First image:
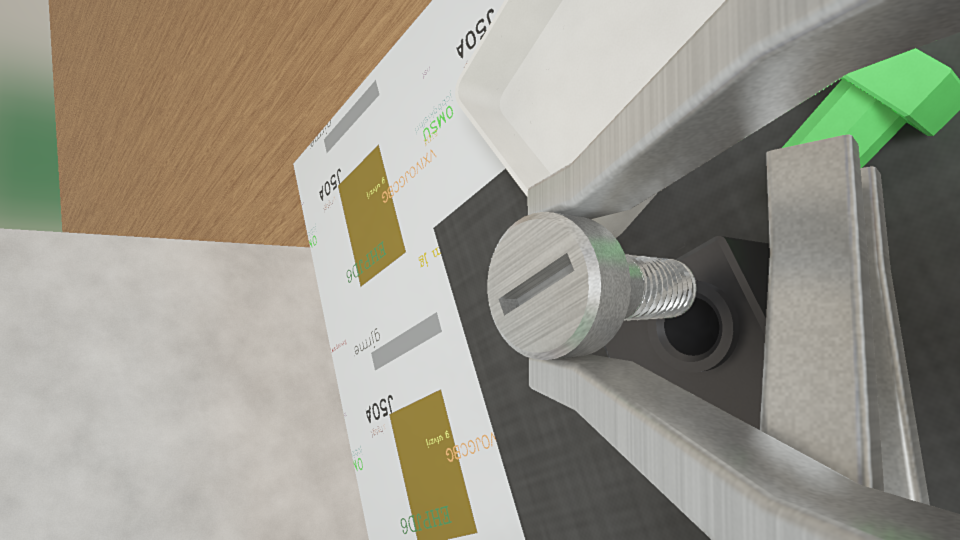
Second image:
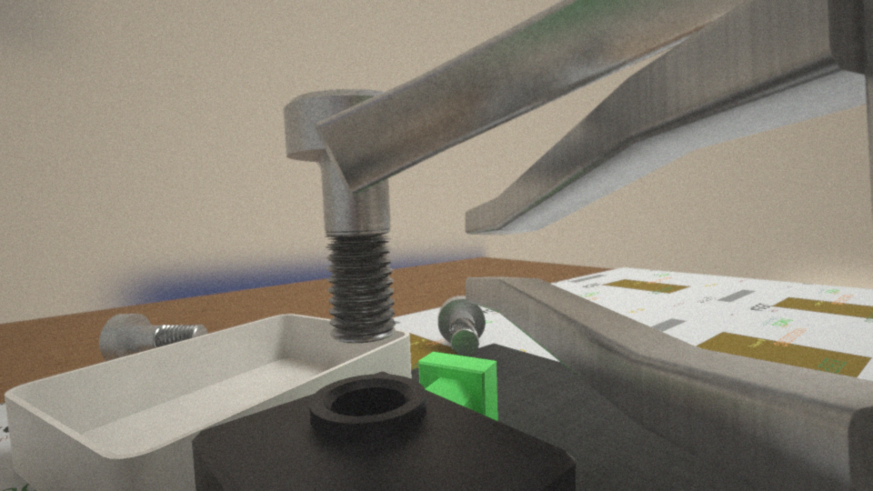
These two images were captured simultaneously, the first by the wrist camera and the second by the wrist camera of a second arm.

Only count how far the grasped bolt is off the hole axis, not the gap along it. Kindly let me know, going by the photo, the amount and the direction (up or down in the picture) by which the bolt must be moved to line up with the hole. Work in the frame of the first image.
Down, 12.9 mm

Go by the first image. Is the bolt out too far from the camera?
No

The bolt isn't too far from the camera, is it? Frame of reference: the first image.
No, it isn't.

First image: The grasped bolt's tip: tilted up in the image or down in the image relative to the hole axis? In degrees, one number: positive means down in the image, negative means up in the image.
0
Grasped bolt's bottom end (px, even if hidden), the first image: [669, 288]
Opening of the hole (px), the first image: [687, 326]
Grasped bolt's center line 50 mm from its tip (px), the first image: [577, 286]
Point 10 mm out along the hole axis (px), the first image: [673, 327]
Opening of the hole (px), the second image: [368, 395]
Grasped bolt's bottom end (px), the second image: [363, 334]
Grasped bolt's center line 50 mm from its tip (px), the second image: [354, 166]
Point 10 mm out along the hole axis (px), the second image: [366, 360]
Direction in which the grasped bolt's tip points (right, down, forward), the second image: [0.04, 1.00, 0.08]
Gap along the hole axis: 13.7 mm
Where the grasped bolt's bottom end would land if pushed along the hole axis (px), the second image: [365, 378]
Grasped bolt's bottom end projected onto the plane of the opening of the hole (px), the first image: [689, 288]
